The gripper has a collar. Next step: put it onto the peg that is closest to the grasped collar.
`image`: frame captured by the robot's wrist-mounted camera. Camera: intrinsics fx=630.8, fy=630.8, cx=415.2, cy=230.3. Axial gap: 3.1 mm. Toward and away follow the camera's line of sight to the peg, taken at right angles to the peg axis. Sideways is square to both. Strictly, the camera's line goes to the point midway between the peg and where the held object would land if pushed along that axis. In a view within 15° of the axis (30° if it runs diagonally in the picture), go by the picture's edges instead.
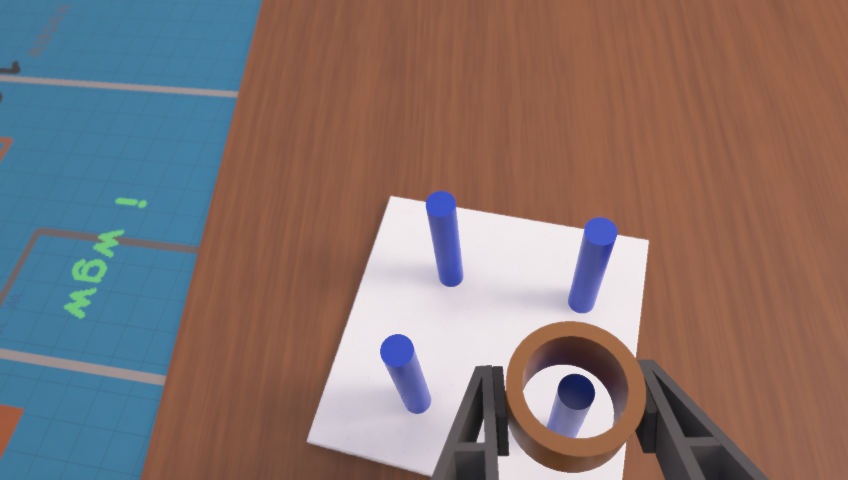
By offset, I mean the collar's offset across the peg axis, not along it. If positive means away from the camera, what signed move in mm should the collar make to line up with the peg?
+5.7 mm
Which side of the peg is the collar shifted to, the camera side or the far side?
The camera side, 5.7 mm.
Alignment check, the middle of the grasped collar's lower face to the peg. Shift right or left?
right
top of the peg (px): x=576, y=391
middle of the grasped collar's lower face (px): x=566, y=409
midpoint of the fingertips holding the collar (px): x=563, y=382
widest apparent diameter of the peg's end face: 39 px
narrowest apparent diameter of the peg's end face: 35 px
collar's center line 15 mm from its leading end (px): x=572, y=390
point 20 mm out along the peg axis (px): x=586, y=364
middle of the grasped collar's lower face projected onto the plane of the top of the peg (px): x=565, y=412
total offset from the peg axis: 5.7 mm
